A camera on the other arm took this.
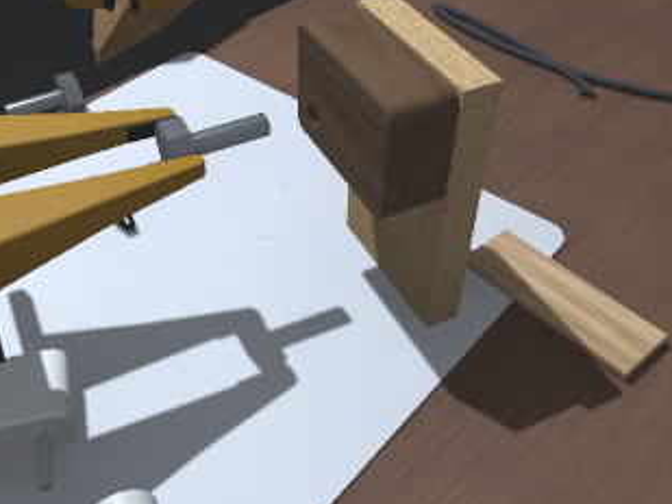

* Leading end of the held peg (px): (265, 124)
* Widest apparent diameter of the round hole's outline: 26 px
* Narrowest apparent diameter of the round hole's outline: 9 px
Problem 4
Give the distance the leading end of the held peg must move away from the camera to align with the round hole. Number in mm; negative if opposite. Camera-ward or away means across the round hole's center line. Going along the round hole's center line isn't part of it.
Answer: -0.3
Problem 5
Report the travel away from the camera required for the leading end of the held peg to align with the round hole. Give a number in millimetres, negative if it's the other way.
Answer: -0.3
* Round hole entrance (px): (313, 116)
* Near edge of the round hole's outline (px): (318, 114)
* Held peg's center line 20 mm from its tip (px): (210, 140)
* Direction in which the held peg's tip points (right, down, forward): [0.91, -0.30, 0.30]
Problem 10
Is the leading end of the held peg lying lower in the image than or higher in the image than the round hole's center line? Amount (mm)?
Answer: Higher, 1.7 mm
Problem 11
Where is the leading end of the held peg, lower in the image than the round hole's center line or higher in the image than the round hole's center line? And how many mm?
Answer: Higher, 1.7 mm
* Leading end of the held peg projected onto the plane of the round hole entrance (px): (311, 111)
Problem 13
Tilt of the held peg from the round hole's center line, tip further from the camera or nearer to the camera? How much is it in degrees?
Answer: Nearer, 1°
